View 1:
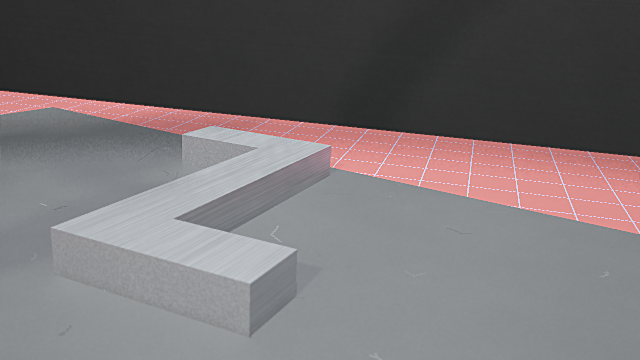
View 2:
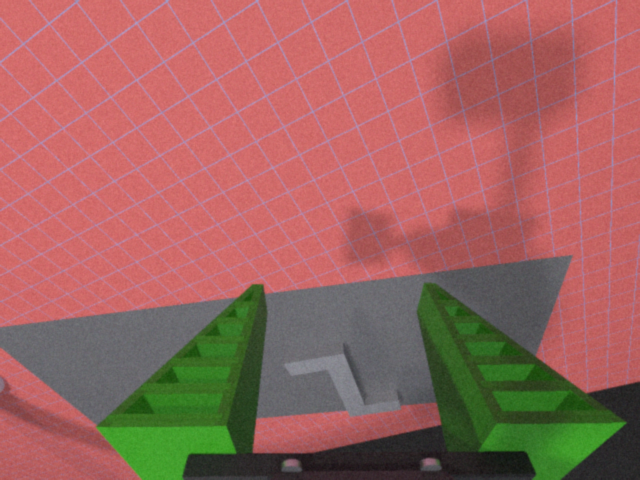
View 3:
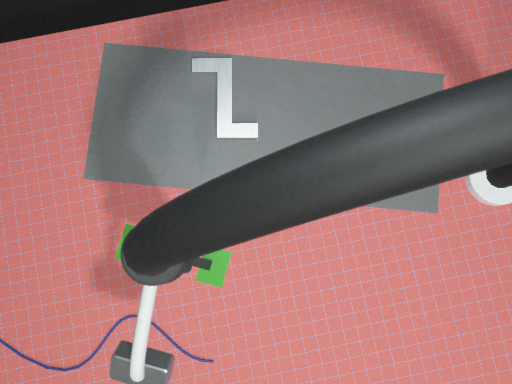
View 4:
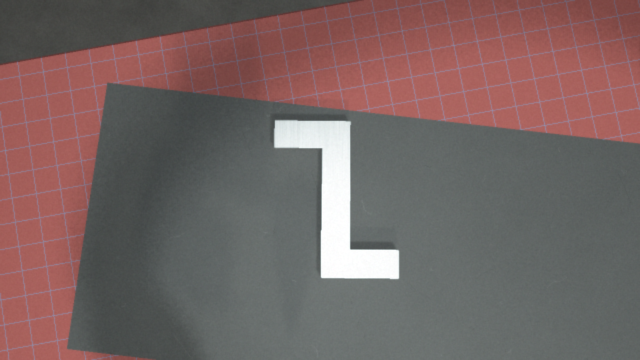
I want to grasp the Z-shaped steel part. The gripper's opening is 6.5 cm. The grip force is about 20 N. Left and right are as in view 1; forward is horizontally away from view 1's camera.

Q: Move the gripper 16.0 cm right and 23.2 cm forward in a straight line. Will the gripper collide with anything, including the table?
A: No
